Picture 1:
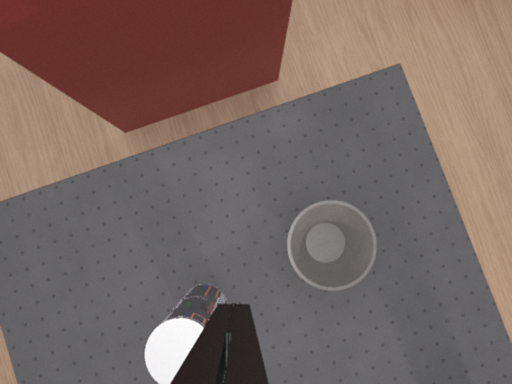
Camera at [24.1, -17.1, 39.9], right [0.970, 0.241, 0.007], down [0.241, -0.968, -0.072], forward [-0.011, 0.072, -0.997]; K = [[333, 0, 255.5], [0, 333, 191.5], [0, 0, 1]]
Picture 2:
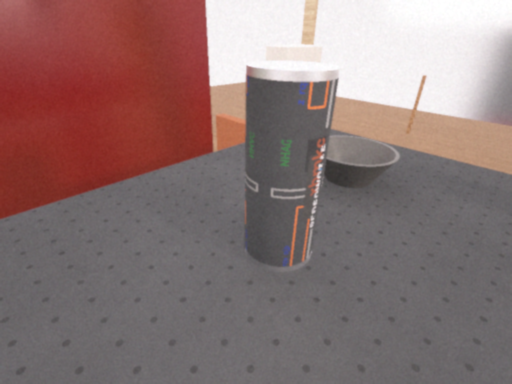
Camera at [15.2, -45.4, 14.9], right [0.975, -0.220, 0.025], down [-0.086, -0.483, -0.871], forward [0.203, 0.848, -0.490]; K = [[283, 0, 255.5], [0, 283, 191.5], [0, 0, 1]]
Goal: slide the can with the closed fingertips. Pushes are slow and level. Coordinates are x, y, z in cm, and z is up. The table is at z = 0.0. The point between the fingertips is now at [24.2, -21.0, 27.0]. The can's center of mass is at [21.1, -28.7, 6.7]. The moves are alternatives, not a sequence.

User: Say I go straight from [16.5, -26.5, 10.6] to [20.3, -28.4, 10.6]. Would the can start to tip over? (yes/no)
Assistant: yes

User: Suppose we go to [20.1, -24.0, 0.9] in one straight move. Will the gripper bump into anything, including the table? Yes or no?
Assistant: Yes

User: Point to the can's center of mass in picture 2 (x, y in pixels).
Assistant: [283, 171]
